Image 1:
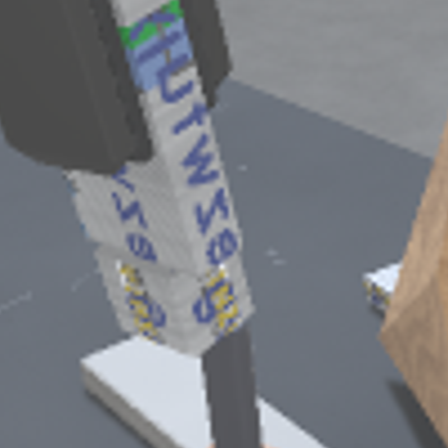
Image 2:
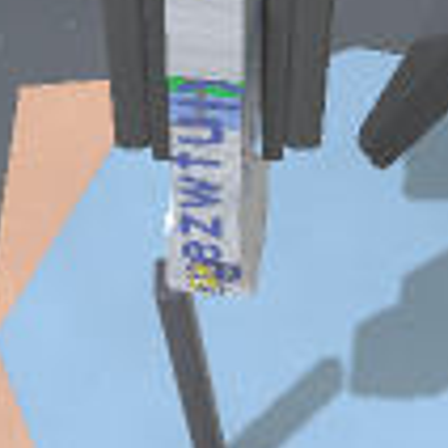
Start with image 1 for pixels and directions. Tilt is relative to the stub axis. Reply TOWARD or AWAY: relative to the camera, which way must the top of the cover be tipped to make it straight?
AWAY
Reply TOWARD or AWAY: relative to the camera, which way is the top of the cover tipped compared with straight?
TOWARD
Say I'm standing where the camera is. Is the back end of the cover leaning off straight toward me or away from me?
Toward
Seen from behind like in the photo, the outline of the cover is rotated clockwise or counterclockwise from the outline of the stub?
clockwise
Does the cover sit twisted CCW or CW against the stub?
It sits twisted 8° CW.
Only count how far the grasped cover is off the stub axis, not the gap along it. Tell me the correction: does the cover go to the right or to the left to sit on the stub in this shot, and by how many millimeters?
To the right, 3.4 millimeters
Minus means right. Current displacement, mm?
3.4 mm
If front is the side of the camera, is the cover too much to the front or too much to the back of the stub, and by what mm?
Too much to the front, 4.2 mm.
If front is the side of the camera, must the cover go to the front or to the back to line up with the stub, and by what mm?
To the back, 4.2 mm.
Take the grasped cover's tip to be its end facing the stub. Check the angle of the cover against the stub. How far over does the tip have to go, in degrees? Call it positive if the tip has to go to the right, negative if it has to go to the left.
-7°
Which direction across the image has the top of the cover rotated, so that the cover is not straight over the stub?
Left
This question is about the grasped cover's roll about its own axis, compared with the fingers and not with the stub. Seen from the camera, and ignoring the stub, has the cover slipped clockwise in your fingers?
Yes
